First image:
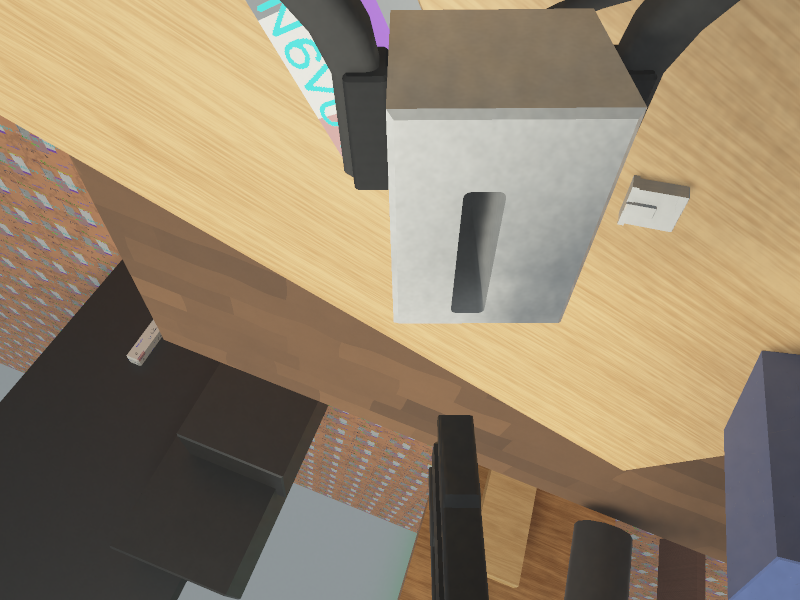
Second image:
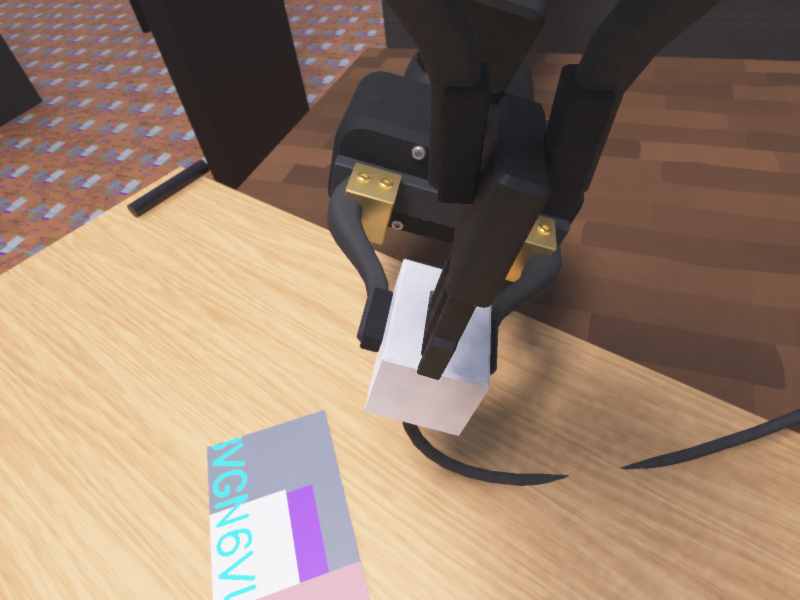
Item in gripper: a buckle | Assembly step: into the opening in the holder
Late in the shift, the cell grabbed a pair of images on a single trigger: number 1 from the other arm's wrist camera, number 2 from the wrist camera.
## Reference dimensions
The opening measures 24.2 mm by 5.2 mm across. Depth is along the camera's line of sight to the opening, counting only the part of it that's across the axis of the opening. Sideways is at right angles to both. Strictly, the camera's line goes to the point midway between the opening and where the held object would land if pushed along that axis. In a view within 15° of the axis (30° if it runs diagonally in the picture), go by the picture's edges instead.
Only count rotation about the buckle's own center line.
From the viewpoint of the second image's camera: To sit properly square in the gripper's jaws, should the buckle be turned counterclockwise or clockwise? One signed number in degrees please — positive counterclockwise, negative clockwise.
6

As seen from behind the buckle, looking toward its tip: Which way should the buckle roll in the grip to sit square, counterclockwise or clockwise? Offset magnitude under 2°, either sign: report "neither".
Counterclockwise
